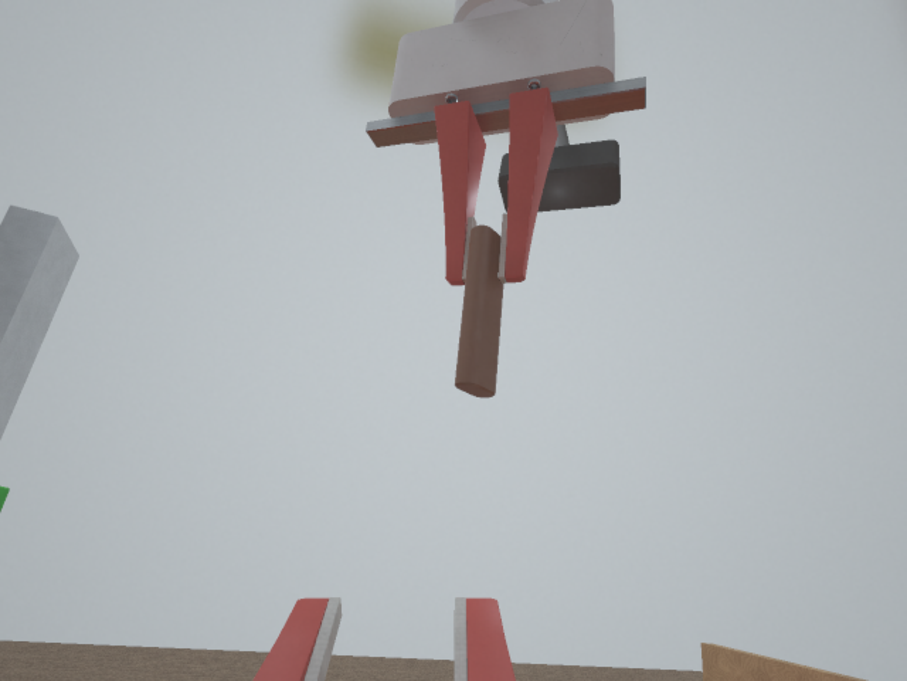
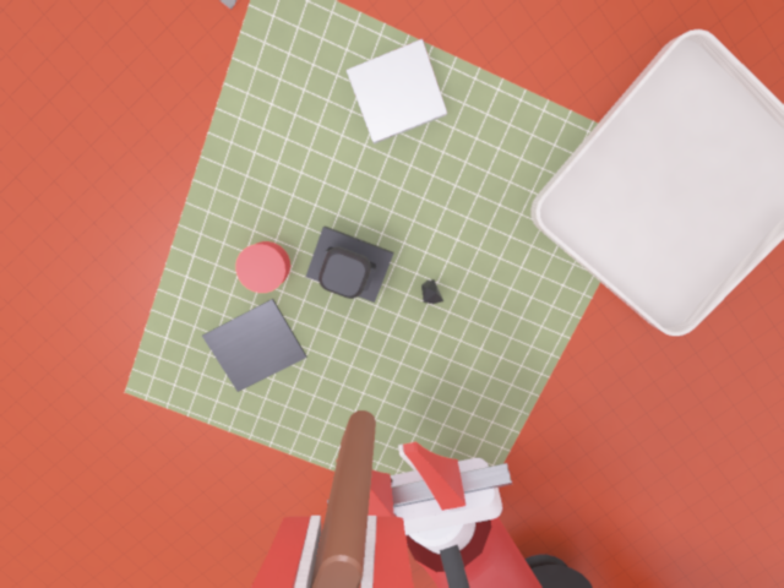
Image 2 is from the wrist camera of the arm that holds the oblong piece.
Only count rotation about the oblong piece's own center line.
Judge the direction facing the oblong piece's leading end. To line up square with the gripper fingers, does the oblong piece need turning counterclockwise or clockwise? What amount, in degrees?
Clockwise, 20°
